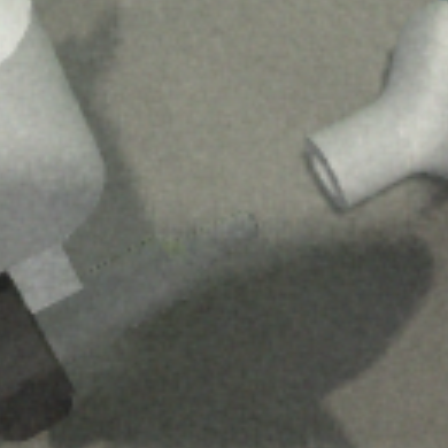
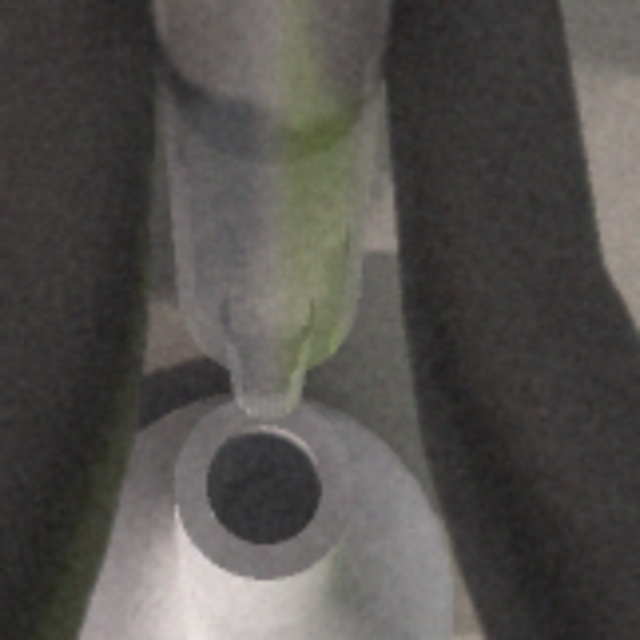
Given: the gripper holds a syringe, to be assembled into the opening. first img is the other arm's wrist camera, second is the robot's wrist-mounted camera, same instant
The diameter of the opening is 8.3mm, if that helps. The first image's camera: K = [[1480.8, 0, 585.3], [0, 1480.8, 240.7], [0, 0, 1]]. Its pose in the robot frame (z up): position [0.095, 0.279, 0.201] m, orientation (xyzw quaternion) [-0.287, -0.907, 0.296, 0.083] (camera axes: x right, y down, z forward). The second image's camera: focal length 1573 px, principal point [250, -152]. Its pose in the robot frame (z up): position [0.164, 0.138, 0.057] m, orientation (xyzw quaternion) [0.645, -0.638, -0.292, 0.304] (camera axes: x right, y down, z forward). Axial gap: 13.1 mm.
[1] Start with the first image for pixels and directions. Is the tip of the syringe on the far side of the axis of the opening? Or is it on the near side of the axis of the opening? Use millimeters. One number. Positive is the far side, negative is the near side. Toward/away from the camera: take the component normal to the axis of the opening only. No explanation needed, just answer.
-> +2
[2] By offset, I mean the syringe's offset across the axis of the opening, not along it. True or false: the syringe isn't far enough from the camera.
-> False
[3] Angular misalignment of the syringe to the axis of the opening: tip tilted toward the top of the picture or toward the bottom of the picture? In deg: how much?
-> Up, 1°
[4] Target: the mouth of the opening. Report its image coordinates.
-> [325, 173]
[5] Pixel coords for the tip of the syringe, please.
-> [253, 220]
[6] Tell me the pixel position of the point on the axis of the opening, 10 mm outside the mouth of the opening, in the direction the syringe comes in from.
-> [268, 203]
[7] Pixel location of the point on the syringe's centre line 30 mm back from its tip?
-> [75, 318]
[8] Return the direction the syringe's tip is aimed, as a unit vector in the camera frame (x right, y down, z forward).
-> [0.81, -0.49, 0.32]
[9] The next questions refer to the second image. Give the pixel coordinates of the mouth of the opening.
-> [264, 484]
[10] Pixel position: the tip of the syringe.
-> [267, 385]
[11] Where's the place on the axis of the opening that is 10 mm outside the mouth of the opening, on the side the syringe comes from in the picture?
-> [267, 433]
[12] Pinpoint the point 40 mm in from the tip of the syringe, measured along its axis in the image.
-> [271, 46]
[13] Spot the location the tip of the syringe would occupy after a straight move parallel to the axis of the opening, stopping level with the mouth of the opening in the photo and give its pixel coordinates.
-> [263, 455]
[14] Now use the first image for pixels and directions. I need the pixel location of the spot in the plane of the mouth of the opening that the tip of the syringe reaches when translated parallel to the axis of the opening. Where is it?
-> [327, 181]
